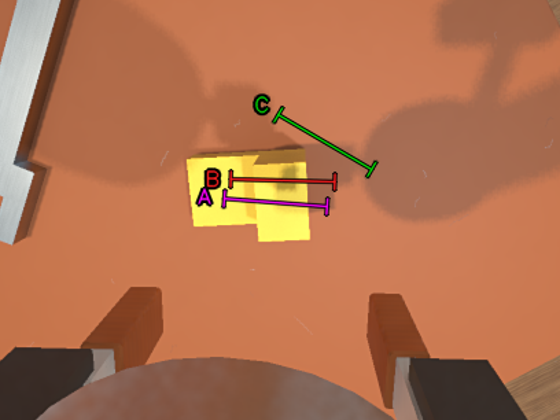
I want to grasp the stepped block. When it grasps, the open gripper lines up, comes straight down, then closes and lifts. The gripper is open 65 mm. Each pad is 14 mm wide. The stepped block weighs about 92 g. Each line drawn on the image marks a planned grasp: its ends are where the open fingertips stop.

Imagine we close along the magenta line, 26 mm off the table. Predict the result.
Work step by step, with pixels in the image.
Open fingertips: (224, 198) and (327, 206)
Way in: clear.
The fingers overlap it by 23 mm from their tips.
Width at the pads: 31 mm
Once gripped, the pads press on it about 5° from head-on.
Weight: about 92 g
Center of mass: (263, 190), 15 mm horizontally from the middle of where it's gripped
The pads can hold that.
Answer: It's held firmly, and lifts cleanly.
